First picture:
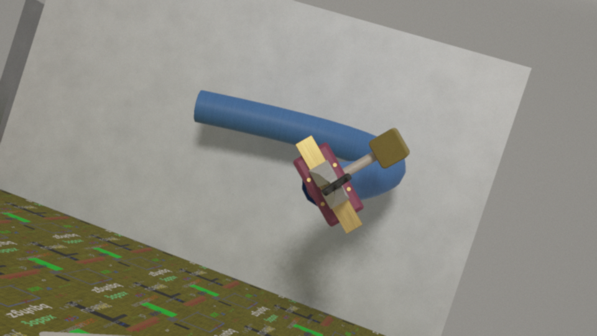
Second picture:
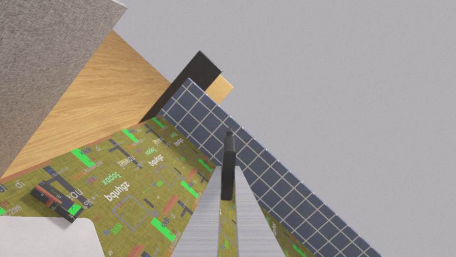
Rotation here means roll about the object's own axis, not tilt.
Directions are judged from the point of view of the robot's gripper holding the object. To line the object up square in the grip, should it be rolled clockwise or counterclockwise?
Counterclockwise

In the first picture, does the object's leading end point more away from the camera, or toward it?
Toward
